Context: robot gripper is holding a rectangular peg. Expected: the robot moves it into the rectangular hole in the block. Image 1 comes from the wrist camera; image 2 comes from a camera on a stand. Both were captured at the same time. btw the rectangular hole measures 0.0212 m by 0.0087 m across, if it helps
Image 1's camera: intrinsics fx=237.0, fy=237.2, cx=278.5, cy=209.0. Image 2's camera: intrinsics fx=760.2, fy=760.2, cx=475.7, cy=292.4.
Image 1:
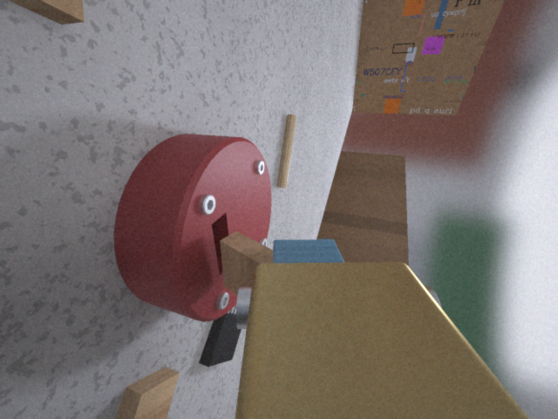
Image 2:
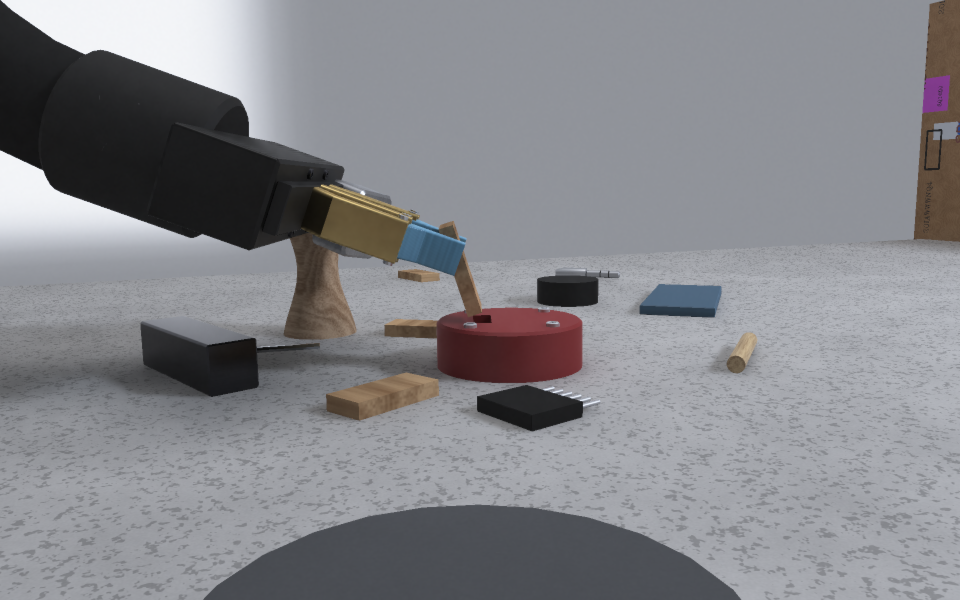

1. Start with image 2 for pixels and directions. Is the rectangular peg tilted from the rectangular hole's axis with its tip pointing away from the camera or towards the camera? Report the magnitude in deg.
3 deg away
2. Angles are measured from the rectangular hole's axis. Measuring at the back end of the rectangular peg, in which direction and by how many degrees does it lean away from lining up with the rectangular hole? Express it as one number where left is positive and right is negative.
+17°
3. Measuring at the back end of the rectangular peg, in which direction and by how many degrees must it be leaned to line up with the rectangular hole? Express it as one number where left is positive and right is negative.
-17°
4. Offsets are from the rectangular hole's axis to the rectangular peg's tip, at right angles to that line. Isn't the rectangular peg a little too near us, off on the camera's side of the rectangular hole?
Yes
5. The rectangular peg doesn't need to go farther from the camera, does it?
Yes, it does.
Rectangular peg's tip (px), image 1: (230, 259)
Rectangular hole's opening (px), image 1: (222, 244)
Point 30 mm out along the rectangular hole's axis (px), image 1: (306, 263)
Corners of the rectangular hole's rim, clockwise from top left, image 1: (211, 224), (226, 212), (232, 260), (219, 275)
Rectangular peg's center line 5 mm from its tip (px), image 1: (240, 266)
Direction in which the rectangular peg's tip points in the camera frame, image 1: [-0.80, -0.32, 0.52]
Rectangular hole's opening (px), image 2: (482, 319)
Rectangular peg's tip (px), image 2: (474, 310)
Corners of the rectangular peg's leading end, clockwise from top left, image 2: (468, 308), (481, 304), (482, 312), (468, 317)
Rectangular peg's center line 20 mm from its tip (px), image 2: (461, 271)
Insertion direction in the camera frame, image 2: [0.01, 0.99, 0.14]
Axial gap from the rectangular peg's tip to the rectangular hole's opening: 5 mm
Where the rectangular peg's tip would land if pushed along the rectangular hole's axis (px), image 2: (475, 320)
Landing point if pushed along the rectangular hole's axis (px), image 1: (218, 256)
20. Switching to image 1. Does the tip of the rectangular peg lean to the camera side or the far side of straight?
It leans to the far side, by 11°.
